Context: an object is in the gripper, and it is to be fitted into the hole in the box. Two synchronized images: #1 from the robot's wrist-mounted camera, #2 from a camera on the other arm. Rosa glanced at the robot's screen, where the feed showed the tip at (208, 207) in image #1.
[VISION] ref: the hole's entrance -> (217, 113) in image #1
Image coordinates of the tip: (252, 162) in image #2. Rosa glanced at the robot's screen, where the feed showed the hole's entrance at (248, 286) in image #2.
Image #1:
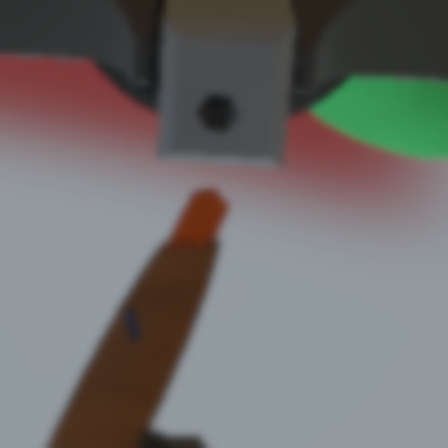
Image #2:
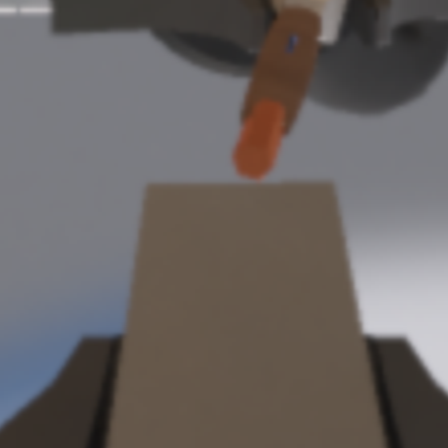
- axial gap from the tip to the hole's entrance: 26 mm
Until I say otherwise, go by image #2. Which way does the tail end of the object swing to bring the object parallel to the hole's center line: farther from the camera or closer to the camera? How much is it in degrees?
0°
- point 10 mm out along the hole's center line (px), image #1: (217, 142)
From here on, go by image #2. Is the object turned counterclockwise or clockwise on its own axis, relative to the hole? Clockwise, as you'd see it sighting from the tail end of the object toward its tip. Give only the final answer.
counterclockwise
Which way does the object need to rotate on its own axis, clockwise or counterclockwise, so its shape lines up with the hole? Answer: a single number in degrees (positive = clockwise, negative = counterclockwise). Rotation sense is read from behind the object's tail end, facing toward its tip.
13
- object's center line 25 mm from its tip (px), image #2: (281, 76)
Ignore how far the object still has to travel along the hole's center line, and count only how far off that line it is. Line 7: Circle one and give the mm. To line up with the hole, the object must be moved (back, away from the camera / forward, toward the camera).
Forward, toward the camera, 1 mm
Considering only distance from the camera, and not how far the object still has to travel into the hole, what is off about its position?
It is too far from the camera
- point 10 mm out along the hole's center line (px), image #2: (246, 229)
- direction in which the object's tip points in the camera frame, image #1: [0.29, -0.28, 0.91]
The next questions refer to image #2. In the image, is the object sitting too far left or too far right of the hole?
Right
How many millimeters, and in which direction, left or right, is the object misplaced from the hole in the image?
1 mm, right
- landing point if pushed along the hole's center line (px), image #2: (258, 294)
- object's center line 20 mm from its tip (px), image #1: (166, 293)
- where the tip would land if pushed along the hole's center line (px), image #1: (209, 119)
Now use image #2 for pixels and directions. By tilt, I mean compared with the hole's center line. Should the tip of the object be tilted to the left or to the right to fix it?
The tip should be tilted to the right.
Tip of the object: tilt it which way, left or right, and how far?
10° to the right
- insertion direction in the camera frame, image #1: [0.13, -0.31, 0.94]
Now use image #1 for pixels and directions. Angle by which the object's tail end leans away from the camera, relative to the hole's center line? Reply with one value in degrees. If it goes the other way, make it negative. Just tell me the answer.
-1
